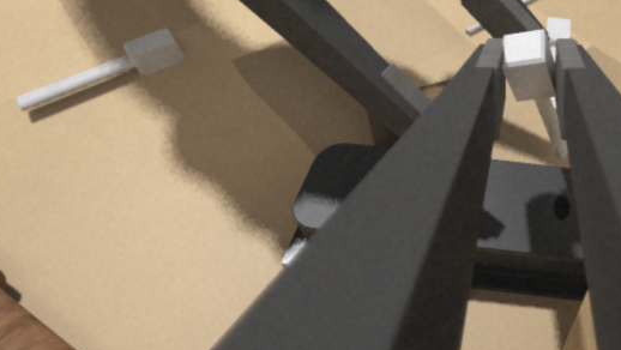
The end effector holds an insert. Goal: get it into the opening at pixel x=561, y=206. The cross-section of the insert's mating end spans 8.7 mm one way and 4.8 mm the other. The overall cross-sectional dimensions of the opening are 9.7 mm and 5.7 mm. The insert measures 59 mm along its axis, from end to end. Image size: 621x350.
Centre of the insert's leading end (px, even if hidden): (561, 149)
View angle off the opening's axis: 29°
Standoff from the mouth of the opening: 4.8 mm
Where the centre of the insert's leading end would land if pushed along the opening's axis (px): (560, 156)

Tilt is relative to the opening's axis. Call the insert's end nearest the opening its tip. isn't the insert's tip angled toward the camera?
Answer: no

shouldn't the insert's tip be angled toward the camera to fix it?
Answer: yes

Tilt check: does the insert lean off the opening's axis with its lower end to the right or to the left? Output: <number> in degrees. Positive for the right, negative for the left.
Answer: 16

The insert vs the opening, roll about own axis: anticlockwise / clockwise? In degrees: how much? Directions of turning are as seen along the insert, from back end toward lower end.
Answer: 4° anticlockwise

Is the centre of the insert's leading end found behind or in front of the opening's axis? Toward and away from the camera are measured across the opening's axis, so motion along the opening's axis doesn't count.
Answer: Behind

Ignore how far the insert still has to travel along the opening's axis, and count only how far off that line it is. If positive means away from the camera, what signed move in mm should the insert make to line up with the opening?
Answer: -19.9 mm

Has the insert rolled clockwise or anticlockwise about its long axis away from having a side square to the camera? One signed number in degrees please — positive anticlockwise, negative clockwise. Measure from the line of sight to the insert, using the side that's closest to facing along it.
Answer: -16
